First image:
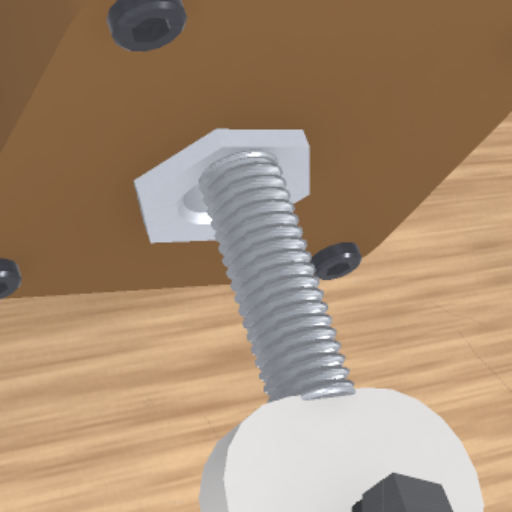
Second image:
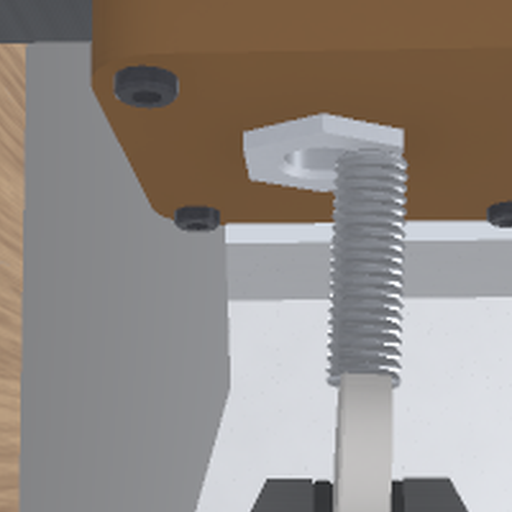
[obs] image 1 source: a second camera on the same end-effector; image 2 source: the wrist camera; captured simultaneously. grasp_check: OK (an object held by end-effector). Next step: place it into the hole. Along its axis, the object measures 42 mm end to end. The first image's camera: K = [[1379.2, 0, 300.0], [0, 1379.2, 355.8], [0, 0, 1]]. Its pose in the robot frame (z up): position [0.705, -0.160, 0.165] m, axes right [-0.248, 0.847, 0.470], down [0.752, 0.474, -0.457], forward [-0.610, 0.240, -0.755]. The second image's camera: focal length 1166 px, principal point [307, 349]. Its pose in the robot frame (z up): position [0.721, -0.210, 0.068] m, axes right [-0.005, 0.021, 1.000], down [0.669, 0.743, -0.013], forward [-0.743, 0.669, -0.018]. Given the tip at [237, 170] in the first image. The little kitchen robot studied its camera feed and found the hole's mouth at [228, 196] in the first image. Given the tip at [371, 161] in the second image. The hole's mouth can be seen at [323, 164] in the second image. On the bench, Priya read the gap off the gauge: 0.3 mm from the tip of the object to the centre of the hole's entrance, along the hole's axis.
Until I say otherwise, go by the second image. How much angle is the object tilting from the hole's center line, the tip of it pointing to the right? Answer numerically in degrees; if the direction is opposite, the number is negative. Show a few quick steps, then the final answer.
Tip at [371, 161]
30 mm back along its center line: [360, 441]
If it were straight, that would be at [376, 441]
The difference has a component of 16.1 px to the left
At about 9.79 px/mm, that's 16.1 / 9.79 = 1.6 mm
Its tail end leans asin(1.6 / 30) = 3° that way, so its tip points to the right
=> 3

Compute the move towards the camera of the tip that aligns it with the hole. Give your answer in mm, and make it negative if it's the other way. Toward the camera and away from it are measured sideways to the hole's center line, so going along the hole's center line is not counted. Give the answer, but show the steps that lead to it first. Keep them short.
The second image: tip at [371, 161], hole at [323, 164]
The first image: tip at [237, 170], hole at [228, 196]
Let g be the gap along the axis, d the offset away from the second image's camera, and s the offset to the right in the second image
s ≈ 5.1 mm
In the second image it looks -0.2 mm out along the axis: 0.94 g + 0.33 d - 0.01 s = -0.2
In the first image it looks 1.7 mm across the axis (right is positive): 0.82 d + 0.57 s = 1.7
Solving: g = 0.4 mm, d = -1.5 mm
=> -1.5
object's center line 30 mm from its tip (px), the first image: [335, 469]
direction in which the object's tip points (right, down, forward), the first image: [-0.30, -0.91, 0.29]
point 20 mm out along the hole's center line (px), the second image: [326, 345]
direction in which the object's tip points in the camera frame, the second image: [0.05, -0.98, 0.17]
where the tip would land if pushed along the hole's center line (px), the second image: [371, 158]
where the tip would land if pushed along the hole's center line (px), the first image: [236, 167]
